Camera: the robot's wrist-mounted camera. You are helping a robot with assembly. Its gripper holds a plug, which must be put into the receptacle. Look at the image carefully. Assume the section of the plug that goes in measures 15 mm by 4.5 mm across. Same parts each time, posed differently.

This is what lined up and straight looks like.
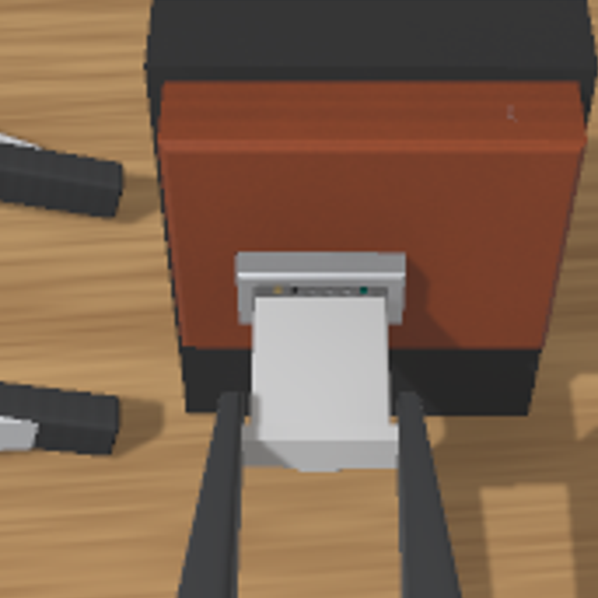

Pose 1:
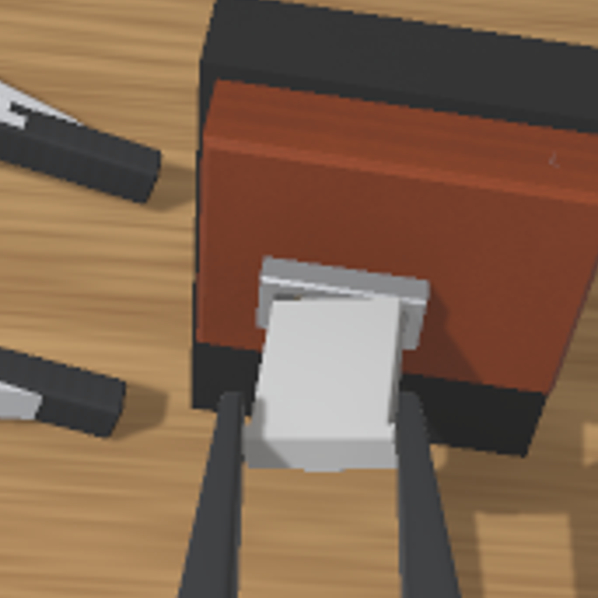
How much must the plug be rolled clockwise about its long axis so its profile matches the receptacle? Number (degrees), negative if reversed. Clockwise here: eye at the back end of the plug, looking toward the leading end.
14

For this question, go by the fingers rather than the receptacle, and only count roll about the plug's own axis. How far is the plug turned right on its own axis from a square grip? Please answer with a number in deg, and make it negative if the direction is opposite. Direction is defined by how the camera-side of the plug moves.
-9

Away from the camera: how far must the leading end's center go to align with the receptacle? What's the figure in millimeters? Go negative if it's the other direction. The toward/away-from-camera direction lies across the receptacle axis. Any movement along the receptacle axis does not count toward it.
2

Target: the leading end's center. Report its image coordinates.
(339, 310)

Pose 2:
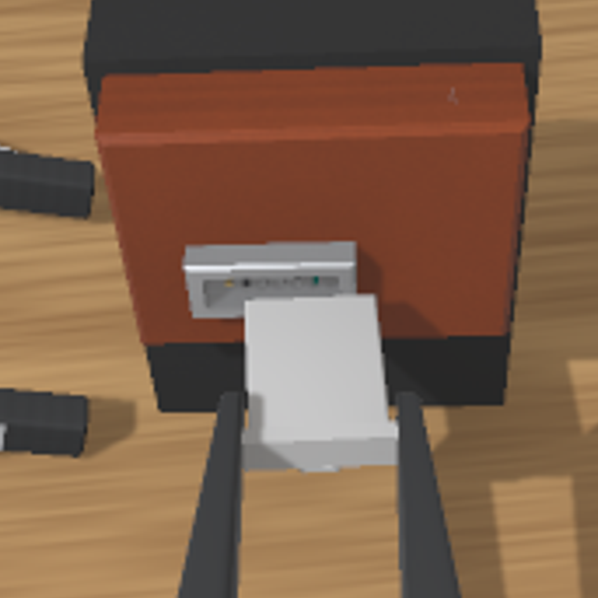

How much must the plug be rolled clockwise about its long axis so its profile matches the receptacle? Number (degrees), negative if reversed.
-3

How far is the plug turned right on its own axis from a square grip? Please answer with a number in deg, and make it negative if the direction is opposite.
0

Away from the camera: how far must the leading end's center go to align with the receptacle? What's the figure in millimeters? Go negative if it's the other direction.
-2

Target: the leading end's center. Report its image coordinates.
(309, 308)

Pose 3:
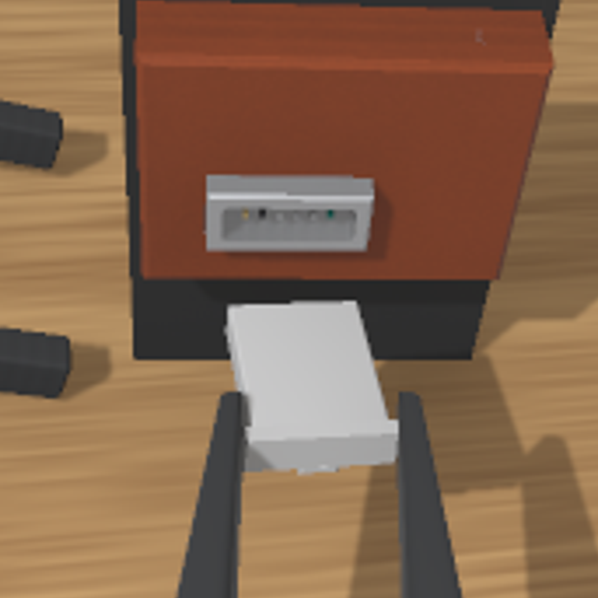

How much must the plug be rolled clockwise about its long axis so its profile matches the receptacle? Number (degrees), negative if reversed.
-3

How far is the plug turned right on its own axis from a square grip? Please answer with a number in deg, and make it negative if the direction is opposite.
7

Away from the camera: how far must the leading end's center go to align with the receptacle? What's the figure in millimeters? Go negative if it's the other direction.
-5

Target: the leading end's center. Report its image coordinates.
(291, 315)

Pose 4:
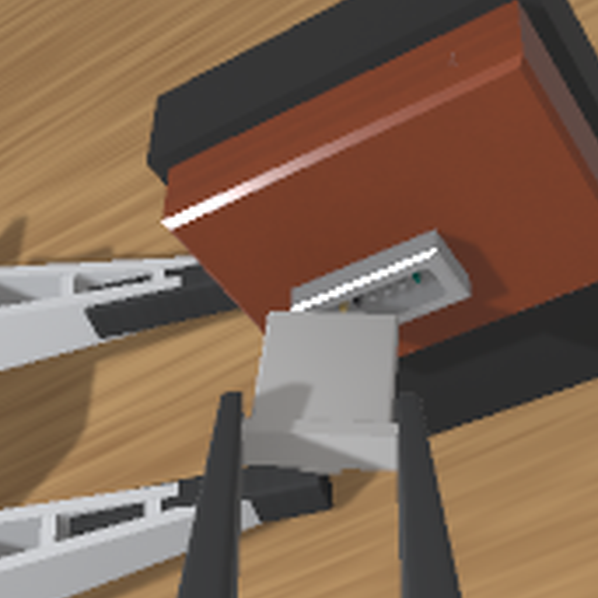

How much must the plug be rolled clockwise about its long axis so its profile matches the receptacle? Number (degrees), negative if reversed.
-30

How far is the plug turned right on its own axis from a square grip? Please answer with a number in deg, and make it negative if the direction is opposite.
-2

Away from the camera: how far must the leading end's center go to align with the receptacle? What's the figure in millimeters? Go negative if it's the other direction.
-1

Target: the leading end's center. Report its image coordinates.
(333, 326)

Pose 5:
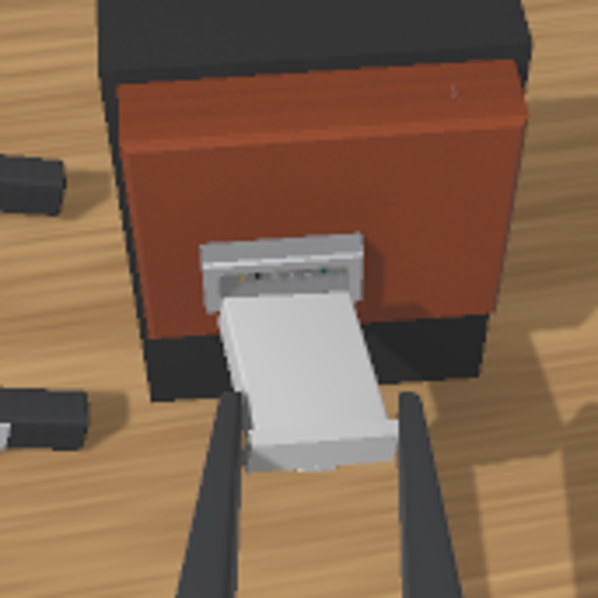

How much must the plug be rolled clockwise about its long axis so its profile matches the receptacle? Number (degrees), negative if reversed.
-10

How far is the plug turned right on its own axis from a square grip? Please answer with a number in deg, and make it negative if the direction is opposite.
11

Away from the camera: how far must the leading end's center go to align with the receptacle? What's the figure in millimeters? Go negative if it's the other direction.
5

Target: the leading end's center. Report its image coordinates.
(283, 305)

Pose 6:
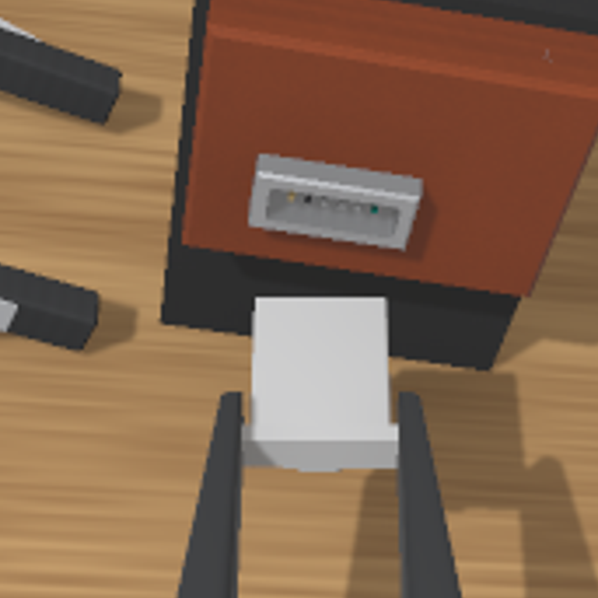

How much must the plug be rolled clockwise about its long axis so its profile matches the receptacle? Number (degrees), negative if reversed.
9

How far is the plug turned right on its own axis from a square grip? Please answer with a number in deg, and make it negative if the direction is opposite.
0

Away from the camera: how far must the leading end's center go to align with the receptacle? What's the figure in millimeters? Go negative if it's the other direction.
-4

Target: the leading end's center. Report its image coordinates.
(320, 308)

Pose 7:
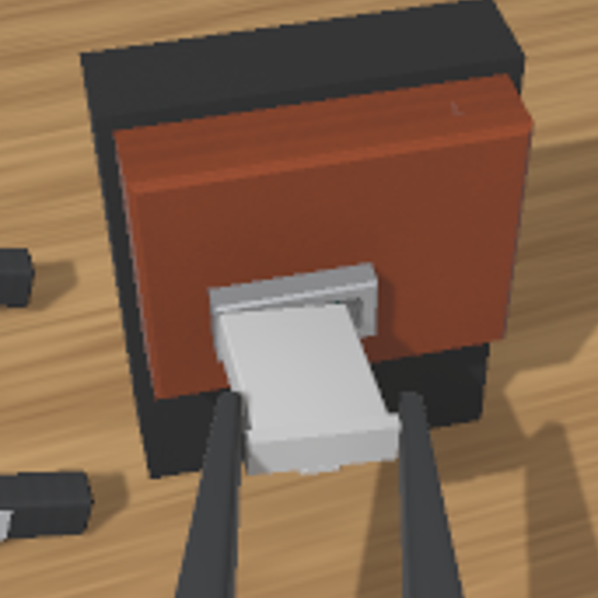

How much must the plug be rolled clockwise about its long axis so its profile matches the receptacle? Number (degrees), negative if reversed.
-7

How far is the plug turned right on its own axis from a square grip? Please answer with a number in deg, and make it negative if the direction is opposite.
6

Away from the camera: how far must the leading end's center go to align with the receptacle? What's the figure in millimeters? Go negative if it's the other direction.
1

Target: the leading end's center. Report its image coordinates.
(281, 321)
